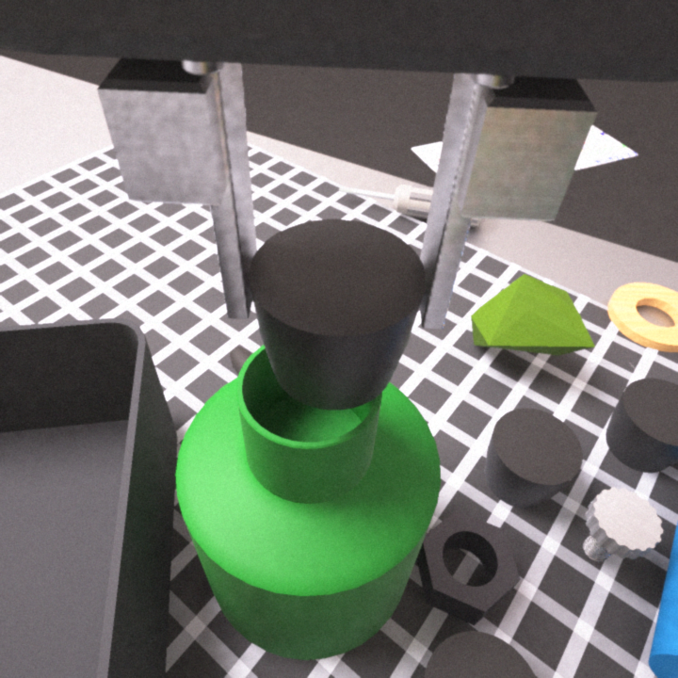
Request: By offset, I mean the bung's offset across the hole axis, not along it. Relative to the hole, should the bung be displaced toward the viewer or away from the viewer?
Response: Away from the viewer
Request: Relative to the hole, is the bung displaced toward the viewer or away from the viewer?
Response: Toward the viewer
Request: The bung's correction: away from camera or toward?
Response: Away from the camera.
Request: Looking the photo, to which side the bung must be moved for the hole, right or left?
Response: Left
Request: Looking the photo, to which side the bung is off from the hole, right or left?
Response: Right
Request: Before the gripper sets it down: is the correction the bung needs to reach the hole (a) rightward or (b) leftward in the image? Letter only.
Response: b
